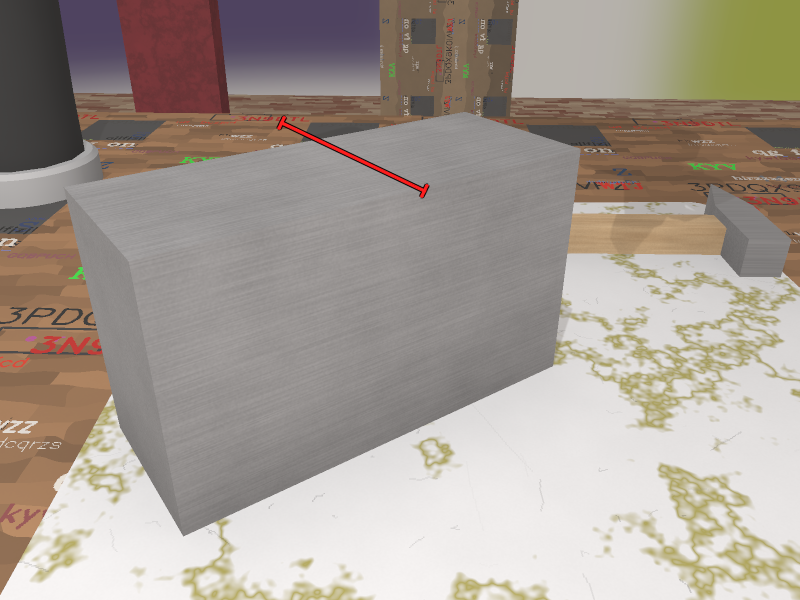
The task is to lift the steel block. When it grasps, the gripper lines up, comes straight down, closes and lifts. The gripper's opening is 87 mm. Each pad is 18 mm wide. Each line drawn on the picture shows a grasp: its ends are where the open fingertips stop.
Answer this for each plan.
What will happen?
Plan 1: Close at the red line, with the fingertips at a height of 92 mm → The fingers miss it, and close on air.
